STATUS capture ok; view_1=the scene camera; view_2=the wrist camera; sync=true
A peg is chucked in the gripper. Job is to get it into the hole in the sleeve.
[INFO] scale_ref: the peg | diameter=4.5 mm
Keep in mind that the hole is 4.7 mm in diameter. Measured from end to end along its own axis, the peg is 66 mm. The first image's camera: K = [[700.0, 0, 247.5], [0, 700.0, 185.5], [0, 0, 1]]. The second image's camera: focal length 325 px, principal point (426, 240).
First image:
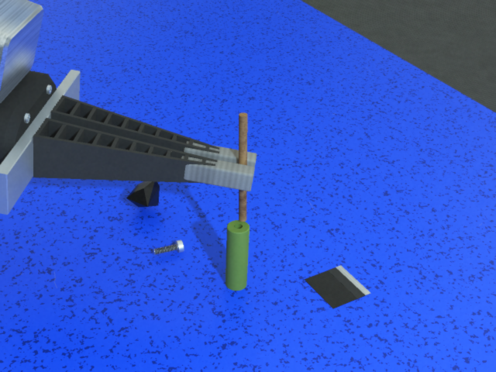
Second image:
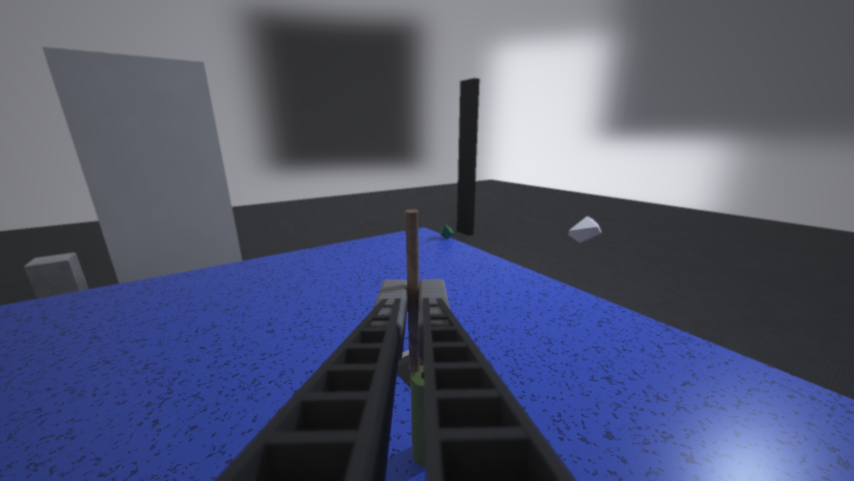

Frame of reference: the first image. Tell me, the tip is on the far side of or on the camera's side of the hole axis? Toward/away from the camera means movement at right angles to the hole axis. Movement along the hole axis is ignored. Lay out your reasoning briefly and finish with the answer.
The first image: tip at (242, 219), hole at (238, 226)
The second image: tip at (414, 368), hole at (426, 375)
Let g be the gap along the axis, d the offset away from the first image's camera, and s the offset to the right in the first image
s ≈ 2.3 mm
In the first image it looks 3.9 mm out along the axis: 0.81 g + 0.59 d = 3.9
In the second image it looks -4.6 mm across the axis (right is positive): -1.0 d - 0.08 s = -4.6
Solving: g = 1.6 mm, d = 4.4 mm
So: Far side

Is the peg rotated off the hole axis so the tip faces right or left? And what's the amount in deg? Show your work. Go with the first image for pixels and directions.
Tip at (242, 219)
50 mm back along its center line: (243, 141)
If it were straight, that would be at (246, 141)
The difference has a component of 3.0 px left
At about 1.91 px/mm, that's 3.0 / 1.91 = 1.6 mm
Its tail end leans asin(1.6 / 50) = 2° that way, so its tip points right
So: Right, 2°
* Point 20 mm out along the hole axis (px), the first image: (239, 196)
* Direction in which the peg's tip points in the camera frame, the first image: [-0.01, 0.84, 0.54]
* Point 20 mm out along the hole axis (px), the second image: (425, 332)
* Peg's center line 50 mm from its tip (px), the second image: (412, 254)
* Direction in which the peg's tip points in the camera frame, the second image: [0.00, 0.94, 0.34]
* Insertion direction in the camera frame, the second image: [0.01, 0.95, 0.31]
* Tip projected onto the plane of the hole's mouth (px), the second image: (414, 371)
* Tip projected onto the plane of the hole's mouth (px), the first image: (242, 221)
